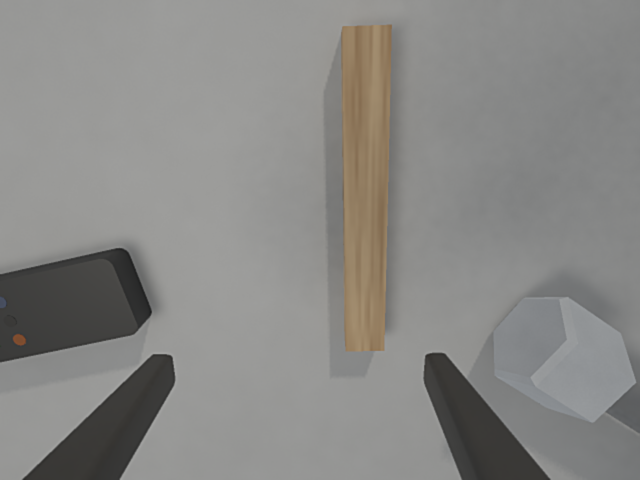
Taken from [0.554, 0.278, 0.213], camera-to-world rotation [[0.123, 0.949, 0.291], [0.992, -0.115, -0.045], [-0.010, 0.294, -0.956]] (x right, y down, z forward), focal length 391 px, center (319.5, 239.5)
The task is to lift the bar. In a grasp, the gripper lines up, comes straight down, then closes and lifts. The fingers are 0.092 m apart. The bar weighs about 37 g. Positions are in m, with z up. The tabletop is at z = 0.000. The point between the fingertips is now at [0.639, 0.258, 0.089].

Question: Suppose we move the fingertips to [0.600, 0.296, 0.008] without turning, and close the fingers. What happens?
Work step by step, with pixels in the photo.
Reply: Open fingertips: [280, 206] and [454, 205]
Their height above the table: 0.008 m
Way in: clear.
The fingers overlap it by 0.008 m from their tips.
Width at the pads: 0.021 m
Once gripped, the pads press on it head-on.
Weight: about 37 g
Center of mass: [364, 204], 0.001 m horizontally from the middle of where it's gripped
The pads can hold that.
Answer: It's held firmly, and lifts cleanly.
